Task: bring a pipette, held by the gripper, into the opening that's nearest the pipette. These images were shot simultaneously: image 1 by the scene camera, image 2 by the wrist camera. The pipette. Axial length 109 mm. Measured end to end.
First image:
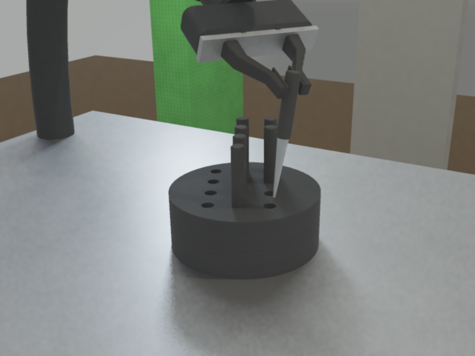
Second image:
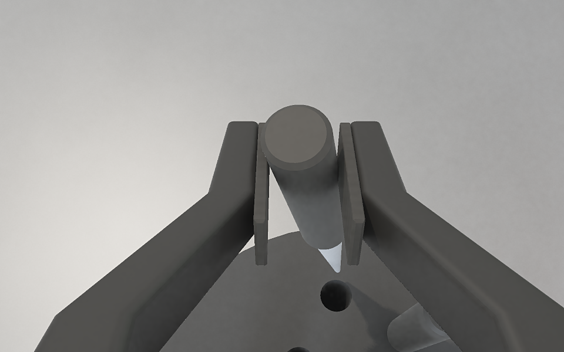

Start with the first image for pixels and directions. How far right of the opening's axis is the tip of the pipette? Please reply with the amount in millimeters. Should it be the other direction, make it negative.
+3.8
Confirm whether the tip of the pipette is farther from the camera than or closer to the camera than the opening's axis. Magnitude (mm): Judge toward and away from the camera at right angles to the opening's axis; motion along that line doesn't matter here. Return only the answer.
Closer, 6.0 mm
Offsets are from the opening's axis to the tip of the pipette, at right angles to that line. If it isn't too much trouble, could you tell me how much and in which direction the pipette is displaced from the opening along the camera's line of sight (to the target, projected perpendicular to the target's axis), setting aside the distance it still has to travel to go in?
6.0 mm toward the camera
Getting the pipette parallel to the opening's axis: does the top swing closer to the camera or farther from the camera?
Closer
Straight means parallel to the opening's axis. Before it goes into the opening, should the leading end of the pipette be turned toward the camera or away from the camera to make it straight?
away
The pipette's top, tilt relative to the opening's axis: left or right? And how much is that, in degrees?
Right, 8°
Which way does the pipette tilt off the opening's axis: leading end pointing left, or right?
Left
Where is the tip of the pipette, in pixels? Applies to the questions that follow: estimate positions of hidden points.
(274, 197)
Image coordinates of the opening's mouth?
(269, 205)
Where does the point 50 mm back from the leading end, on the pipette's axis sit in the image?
(282, 141)
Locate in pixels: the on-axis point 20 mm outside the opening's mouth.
(269, 185)
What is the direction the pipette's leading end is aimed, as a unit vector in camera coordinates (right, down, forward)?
[-0.13, 0.94, 0.31]
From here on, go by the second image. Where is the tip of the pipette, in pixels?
(337, 269)
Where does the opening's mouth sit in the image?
(336, 295)
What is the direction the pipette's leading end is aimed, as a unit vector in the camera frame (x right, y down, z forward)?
[0.16, 0.37, 0.92]
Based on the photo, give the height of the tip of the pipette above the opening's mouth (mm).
11.2 mm
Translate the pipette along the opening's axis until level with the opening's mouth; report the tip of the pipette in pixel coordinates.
(334, 276)
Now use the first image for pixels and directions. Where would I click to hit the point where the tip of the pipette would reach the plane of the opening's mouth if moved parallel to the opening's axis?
(273, 208)
